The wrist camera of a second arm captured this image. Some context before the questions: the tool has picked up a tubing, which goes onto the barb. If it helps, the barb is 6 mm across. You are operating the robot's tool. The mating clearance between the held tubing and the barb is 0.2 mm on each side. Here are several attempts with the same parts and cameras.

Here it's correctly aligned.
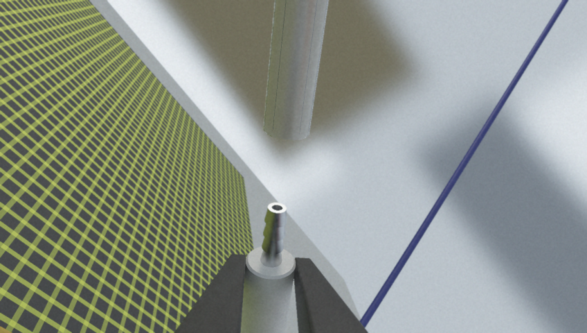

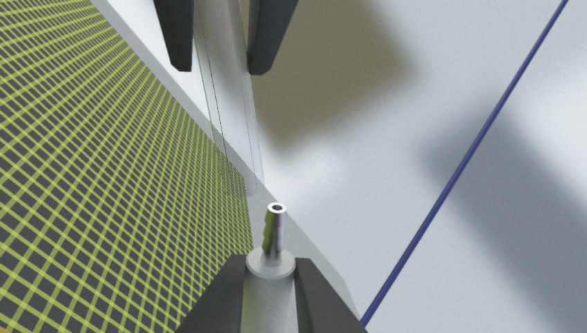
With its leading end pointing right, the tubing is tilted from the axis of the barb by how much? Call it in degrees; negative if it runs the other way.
11
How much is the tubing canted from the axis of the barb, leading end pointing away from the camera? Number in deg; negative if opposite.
4
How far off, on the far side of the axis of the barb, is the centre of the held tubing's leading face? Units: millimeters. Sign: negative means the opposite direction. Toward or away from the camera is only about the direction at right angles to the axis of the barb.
5
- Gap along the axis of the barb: 3 mm
